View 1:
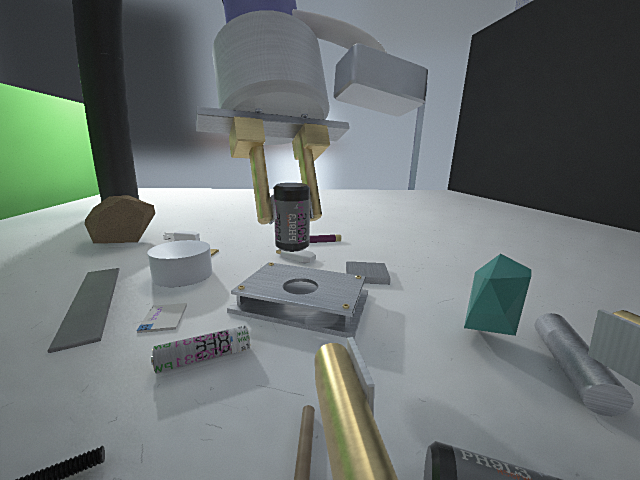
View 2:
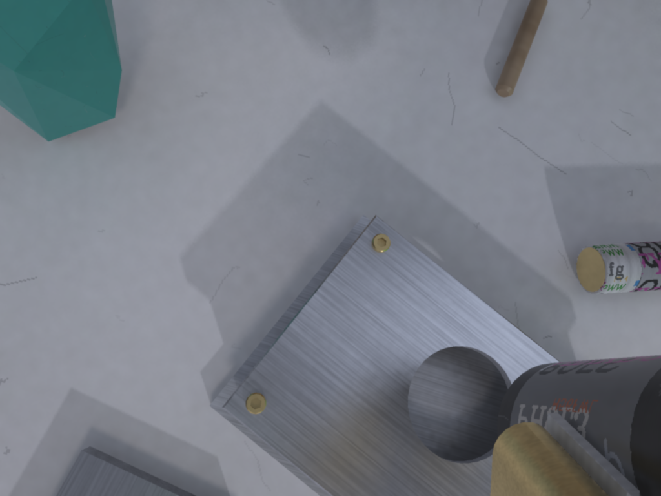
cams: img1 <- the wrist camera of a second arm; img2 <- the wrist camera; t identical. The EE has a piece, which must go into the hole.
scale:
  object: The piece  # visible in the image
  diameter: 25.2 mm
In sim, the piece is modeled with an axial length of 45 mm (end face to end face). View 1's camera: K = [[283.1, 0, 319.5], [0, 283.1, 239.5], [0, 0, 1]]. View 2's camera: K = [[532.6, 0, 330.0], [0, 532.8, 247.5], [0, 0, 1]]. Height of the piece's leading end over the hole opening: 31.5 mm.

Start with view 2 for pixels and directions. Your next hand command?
Tilt the piece's tail end 2 deg down in the image, pivoting on its leading end. Shift the piece 2.1 mm up in the image and 6.0 mm toward the camera. Then push it straight in.
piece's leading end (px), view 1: x=292, y=246
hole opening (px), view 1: x=300, y=285
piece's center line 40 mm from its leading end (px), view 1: x=291, y=192
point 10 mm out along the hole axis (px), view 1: x=300, y=274
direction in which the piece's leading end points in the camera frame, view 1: [-0.02, 0.94, 0.33]
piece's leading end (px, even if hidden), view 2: x=555, y=432
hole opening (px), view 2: x=462, y=403
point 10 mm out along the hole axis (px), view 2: x=479, y=406
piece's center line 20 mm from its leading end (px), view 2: x=630, y=443
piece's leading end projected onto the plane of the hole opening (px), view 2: x=484, y=416
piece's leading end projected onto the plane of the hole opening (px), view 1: x=292, y=285

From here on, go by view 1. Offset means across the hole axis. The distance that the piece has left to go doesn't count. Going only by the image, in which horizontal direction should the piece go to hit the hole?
Rightward

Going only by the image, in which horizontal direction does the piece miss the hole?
Leftward
